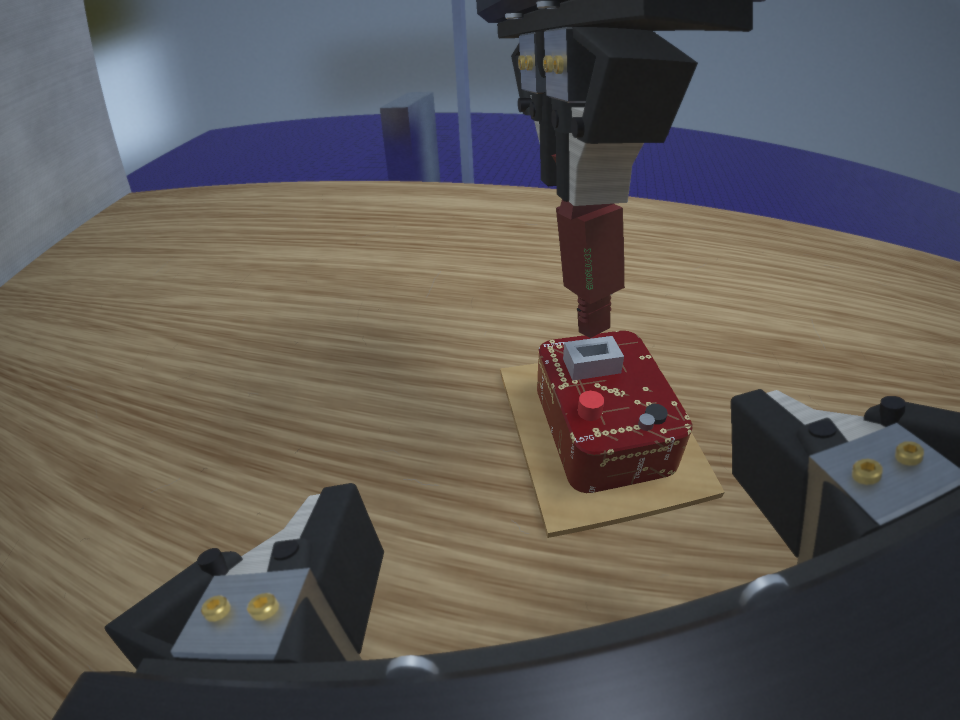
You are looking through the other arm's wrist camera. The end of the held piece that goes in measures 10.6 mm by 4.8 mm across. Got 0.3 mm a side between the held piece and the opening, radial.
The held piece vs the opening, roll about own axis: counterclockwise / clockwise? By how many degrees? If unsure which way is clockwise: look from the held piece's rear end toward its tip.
counterclockwise, 19 degrees
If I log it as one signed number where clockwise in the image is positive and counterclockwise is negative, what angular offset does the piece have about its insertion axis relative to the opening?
-19°
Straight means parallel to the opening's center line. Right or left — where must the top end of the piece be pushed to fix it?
It must be pushed to the right.
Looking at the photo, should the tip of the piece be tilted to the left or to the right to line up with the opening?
To the left.
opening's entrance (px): (594, 349)
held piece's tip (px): (595, 329)
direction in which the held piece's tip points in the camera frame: [0.17, 0.76, 0.63]
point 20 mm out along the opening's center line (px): (599, 299)
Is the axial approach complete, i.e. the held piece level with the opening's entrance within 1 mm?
no
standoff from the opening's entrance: 8.1 mm
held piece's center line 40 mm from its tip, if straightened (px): (607, 217)
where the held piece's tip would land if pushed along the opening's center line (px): (593, 349)
